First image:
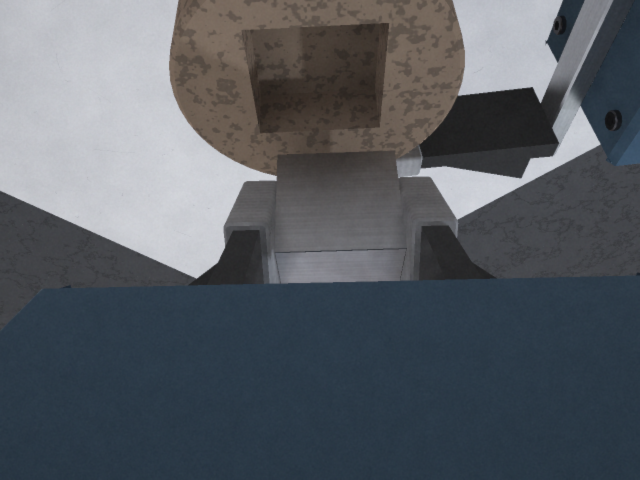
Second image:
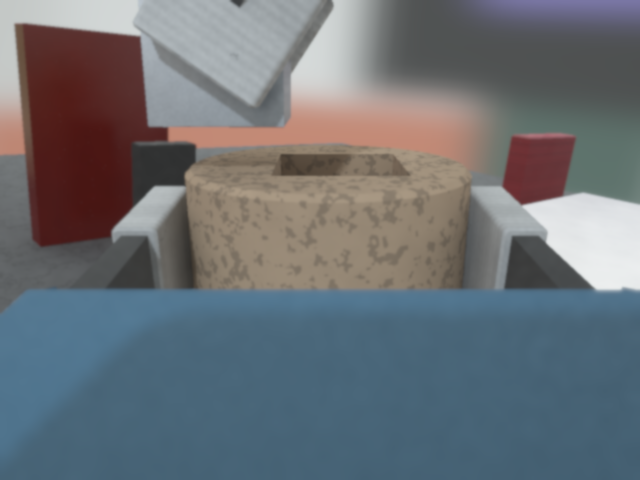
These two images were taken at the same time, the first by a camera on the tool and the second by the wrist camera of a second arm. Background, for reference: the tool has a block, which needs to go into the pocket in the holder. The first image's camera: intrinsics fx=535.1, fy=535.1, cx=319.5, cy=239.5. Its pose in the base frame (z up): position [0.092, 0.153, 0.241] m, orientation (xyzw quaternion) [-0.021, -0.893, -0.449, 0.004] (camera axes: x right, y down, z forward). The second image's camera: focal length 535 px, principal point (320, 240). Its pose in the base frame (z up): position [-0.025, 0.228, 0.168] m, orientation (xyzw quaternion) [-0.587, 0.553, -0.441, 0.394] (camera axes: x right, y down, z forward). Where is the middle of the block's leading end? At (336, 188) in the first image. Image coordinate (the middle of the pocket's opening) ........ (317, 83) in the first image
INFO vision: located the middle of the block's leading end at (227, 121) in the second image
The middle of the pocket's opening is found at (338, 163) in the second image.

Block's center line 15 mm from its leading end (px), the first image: (338, 242)
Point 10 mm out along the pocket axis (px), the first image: (319, 119)
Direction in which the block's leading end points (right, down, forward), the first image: [-0.02, -0.84, 0.53]
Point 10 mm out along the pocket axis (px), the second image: (339, 117)
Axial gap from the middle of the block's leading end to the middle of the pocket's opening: 9.4 mm
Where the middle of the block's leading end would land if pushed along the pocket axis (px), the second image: (229, 166)
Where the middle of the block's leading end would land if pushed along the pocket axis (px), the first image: (334, 157)
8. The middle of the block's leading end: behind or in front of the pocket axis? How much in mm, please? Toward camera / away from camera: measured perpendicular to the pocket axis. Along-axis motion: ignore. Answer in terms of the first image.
Behind, 23.5 mm
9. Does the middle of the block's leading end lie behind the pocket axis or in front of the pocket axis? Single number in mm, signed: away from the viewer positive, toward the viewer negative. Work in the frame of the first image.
23.5
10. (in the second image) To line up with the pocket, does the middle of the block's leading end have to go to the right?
Yes
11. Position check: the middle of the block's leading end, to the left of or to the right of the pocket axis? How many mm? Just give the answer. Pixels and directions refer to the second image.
Left, 23.6 mm
